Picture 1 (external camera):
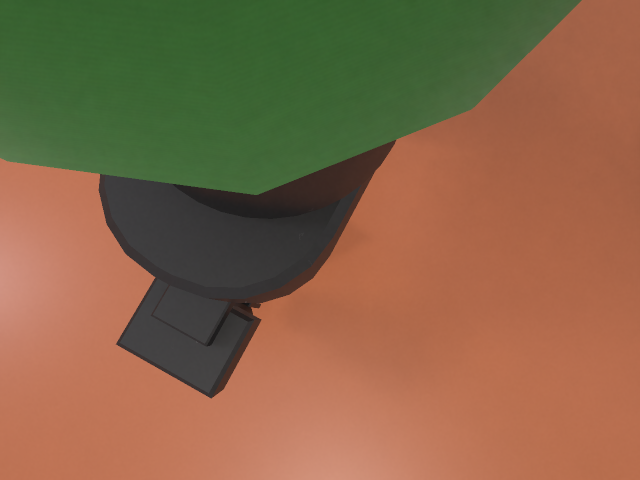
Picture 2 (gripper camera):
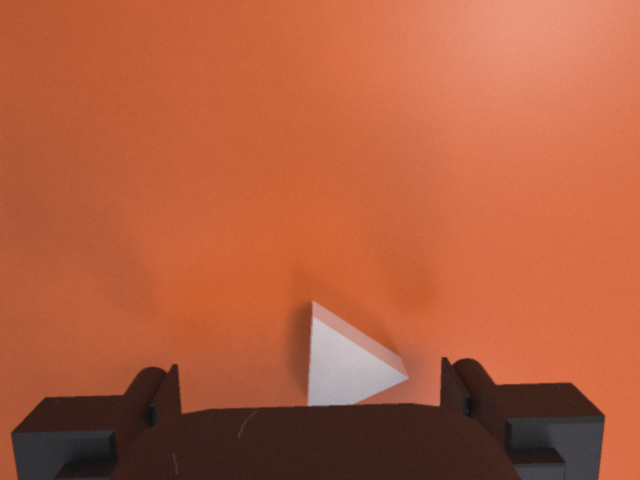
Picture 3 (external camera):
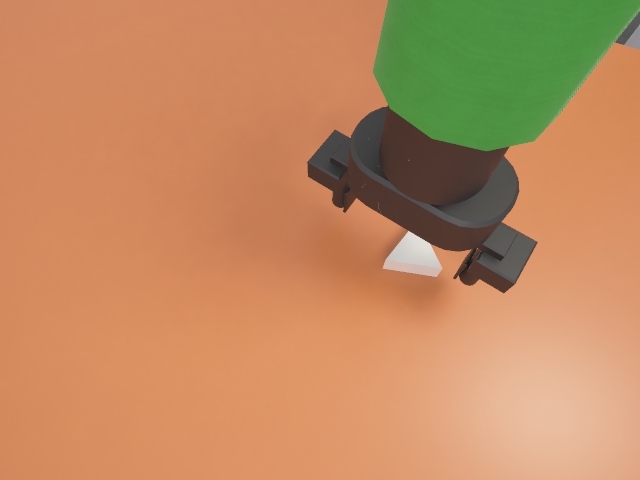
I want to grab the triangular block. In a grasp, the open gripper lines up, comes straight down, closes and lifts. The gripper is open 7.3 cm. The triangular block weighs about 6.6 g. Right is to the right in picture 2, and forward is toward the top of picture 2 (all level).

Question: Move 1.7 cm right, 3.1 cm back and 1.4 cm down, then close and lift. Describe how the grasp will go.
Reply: The fingers miss it, and close on air.

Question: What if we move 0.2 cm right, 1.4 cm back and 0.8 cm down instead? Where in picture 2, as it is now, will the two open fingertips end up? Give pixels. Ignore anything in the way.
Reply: (195, 419) and (437, 412)

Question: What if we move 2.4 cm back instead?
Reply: (184, 464) and (436, 456)

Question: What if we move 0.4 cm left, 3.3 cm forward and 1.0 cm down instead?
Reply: (168, 264) and (423, 258)
